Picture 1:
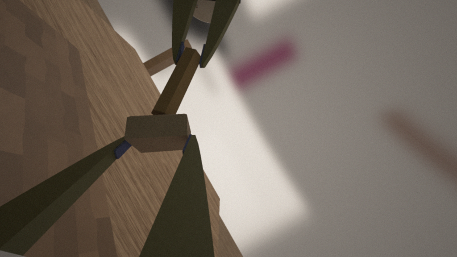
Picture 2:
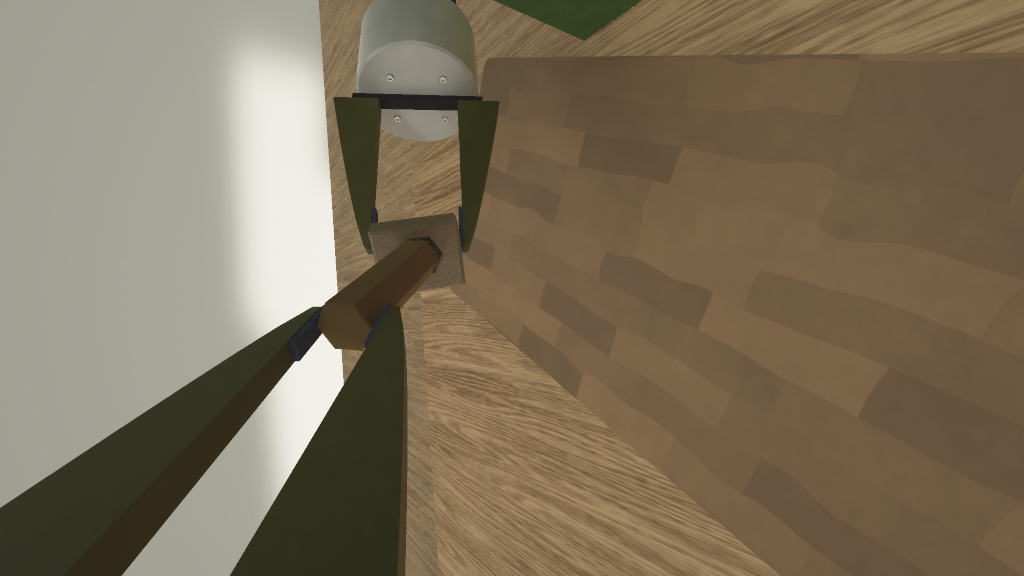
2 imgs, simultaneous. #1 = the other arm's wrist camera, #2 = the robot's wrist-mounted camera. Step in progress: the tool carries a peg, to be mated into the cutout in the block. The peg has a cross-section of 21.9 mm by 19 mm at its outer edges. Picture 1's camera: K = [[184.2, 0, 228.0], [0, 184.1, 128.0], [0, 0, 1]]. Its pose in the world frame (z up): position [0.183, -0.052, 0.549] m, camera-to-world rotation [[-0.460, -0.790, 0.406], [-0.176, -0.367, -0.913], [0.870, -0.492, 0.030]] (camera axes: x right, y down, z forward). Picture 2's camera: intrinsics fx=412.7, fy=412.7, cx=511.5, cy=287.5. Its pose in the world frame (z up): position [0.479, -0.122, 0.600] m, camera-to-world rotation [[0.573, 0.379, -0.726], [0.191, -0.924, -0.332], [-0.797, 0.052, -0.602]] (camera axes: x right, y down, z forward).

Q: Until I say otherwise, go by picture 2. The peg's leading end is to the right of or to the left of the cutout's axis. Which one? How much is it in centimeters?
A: Left, 0.13 cm
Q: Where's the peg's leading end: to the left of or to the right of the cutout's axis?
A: Left
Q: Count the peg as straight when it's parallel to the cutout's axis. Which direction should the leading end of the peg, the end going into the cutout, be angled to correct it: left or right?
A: left
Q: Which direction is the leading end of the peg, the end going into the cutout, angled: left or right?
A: right
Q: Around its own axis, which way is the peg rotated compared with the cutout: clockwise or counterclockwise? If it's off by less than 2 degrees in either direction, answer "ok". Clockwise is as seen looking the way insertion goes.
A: Clockwise
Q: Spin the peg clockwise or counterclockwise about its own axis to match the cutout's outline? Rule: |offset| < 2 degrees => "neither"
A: Counterclockwise
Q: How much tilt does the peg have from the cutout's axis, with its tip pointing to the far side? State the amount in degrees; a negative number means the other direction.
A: -0.1
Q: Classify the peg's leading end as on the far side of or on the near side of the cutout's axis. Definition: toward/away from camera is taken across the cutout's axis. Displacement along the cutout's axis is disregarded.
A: Near side
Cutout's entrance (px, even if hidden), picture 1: (160, 122)
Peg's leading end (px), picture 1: (161, 116)
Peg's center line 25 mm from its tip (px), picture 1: (172, 94)
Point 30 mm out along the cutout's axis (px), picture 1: (161, 94)
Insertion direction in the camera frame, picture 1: [0.10, 0.92, -0.39]
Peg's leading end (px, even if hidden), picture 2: (419, 257)
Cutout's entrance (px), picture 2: (421, 256)
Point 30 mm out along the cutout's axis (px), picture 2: (424, 275)
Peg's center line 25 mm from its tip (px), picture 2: (400, 274)
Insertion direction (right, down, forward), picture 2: [-0.24, -0.37, 0.90]
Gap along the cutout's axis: 0.53 cm
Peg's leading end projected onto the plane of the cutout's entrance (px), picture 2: (419, 254)
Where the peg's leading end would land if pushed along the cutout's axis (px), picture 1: (161, 121)
